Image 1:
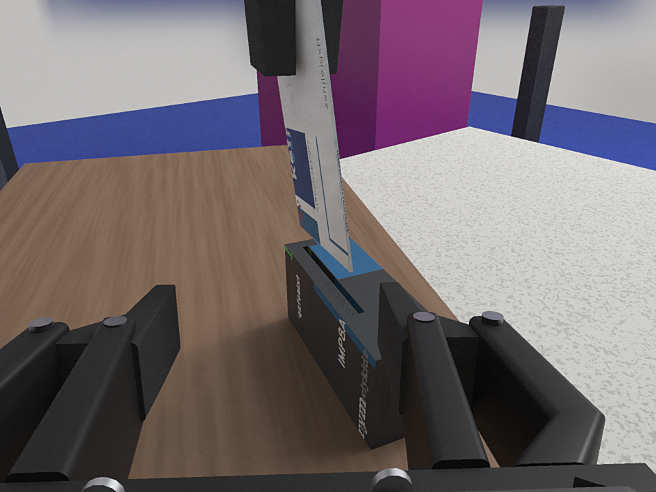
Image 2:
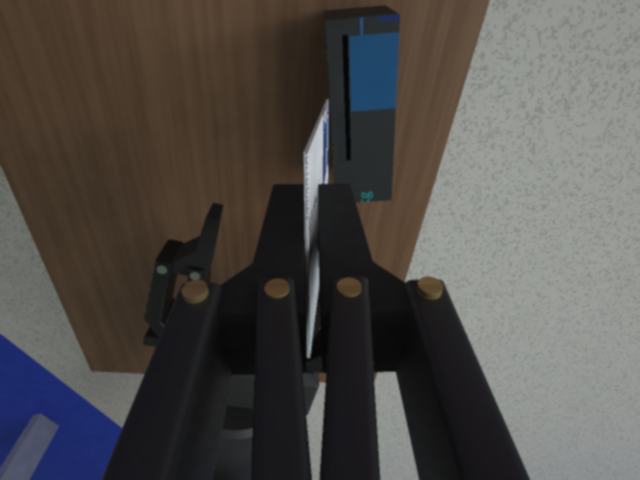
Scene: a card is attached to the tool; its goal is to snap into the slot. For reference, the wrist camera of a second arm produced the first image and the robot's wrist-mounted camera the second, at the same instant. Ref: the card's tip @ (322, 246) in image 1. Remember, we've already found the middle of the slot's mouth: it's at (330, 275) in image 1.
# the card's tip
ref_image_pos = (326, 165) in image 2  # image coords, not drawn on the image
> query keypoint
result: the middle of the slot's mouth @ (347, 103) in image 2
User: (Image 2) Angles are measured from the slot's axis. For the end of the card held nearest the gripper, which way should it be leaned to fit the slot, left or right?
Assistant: right

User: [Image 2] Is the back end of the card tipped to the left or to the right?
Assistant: left

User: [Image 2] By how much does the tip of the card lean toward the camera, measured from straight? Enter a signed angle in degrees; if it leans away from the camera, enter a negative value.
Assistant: -10°

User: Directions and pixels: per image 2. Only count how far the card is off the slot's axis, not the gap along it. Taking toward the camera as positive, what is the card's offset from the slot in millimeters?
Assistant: -17.5 mm

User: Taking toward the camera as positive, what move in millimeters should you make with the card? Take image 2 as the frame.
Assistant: 17.5 mm

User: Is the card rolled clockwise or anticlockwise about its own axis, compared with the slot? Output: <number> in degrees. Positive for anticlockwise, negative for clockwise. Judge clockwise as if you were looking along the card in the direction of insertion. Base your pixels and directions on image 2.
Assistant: -4
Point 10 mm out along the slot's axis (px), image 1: (330, 253)
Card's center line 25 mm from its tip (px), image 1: (312, 173)
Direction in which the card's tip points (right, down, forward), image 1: [0.13, 0.93, 0.34]
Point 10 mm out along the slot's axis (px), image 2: (348, 110)
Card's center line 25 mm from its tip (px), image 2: (323, 184)
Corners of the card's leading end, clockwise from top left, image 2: (326, 103), (329, 103), (327, 220), (325, 220)
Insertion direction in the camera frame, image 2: [-0.01, -0.59, 0.81]
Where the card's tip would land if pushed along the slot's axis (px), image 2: (325, 143)
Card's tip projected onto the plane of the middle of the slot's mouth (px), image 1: (323, 305)

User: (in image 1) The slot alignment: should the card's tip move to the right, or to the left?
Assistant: Right

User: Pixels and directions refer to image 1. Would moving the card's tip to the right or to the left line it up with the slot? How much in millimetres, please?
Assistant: 2.7 mm right

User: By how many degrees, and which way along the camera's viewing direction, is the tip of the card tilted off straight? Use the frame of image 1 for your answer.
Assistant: 8° toward the camera

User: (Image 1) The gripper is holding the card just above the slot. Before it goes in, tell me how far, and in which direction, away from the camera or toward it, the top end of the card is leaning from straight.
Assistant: 8 degrees, away from the camera
